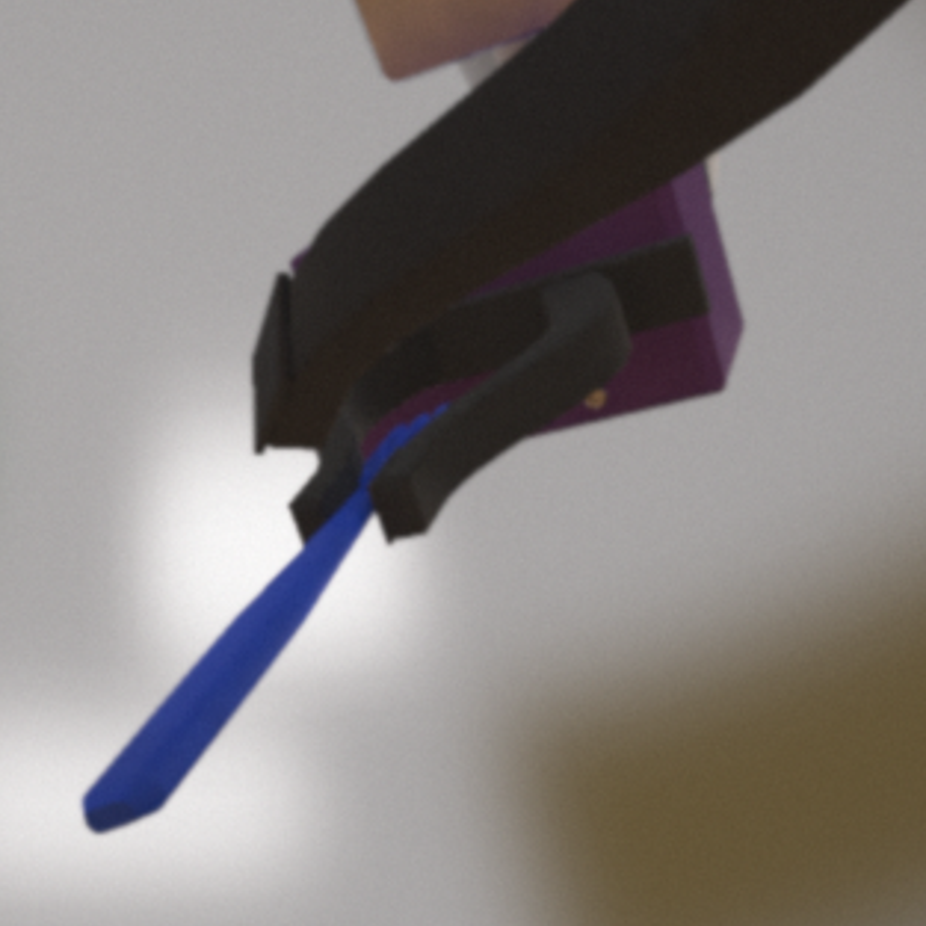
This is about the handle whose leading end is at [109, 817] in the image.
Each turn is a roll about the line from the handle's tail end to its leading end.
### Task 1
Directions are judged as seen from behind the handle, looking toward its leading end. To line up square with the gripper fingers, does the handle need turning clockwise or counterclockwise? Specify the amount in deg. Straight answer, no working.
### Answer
counterclockwise, 11°
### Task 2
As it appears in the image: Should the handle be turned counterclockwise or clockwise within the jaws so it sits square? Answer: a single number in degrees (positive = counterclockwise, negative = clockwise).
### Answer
-11
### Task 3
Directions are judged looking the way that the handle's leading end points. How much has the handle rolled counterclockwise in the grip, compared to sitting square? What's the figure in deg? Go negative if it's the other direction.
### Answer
-11
